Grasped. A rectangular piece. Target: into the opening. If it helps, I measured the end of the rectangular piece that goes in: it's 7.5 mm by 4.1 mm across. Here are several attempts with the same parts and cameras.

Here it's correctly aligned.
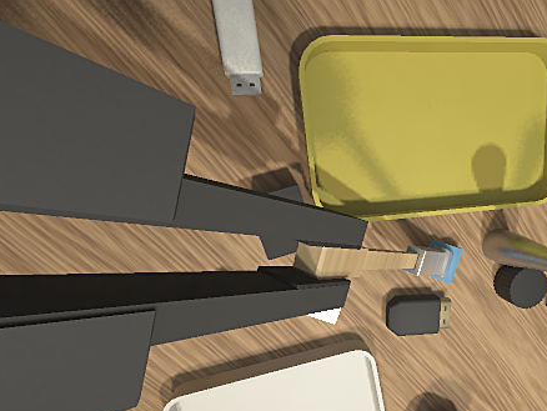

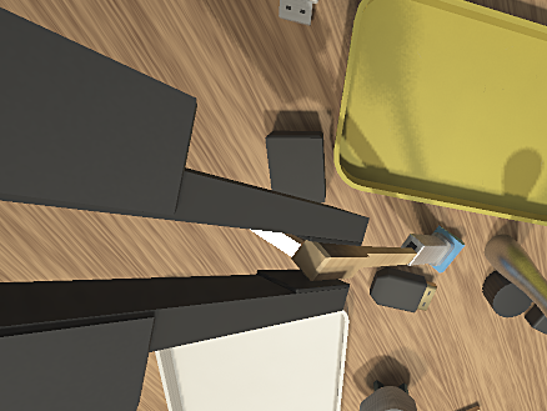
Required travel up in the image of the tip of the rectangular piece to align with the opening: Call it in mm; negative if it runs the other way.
3
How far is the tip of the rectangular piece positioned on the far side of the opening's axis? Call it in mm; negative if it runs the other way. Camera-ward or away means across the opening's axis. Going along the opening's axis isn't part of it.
-1
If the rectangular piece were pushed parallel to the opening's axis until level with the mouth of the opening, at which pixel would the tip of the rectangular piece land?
(411, 256)

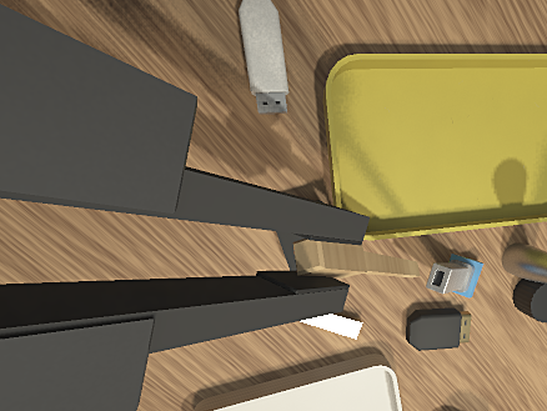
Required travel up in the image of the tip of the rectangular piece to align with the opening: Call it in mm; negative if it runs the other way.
-5
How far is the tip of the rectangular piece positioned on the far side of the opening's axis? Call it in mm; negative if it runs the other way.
10
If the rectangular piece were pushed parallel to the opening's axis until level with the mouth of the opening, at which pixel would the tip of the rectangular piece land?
(419, 269)

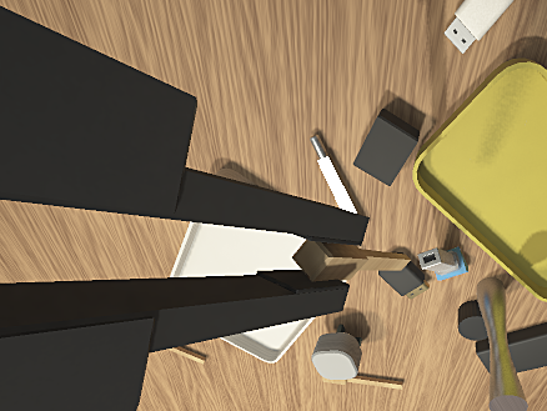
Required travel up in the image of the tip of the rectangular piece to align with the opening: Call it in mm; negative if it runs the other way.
6
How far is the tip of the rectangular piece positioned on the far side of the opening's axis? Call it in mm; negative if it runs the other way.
-2
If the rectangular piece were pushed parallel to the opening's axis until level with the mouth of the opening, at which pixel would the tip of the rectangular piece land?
(430, 268)

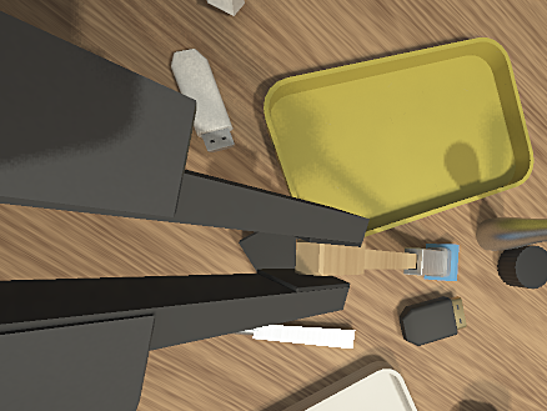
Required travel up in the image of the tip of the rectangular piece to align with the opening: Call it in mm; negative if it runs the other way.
0
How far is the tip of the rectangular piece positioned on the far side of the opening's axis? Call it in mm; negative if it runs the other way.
0
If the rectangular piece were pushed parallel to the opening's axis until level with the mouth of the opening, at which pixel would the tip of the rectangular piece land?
(413, 261)

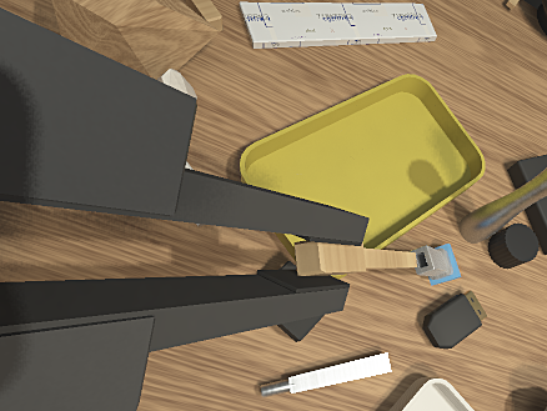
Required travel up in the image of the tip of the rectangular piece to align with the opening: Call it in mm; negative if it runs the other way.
1
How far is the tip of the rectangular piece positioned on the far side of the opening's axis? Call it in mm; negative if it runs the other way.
2
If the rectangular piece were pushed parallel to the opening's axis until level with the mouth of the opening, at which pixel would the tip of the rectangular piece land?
(417, 261)

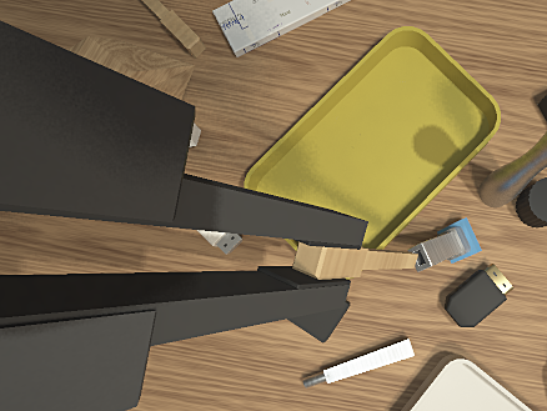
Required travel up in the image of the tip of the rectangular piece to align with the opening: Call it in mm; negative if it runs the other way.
0
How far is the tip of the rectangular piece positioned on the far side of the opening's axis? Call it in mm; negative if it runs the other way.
-2
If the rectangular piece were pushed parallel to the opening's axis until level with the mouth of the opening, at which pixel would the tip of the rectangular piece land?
(421, 256)
